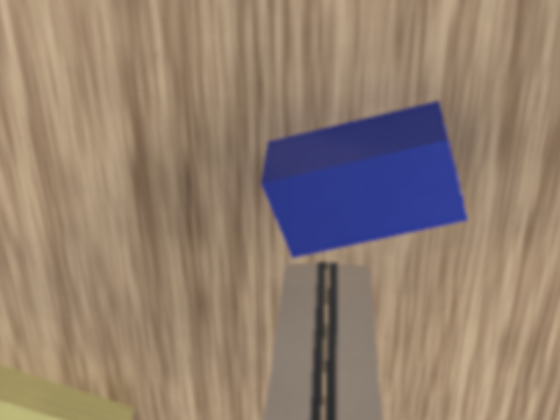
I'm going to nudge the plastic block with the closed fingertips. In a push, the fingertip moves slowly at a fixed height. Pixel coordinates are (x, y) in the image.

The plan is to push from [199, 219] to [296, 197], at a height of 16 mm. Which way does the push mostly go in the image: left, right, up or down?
right

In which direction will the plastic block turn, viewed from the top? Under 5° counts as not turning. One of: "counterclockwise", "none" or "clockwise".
none
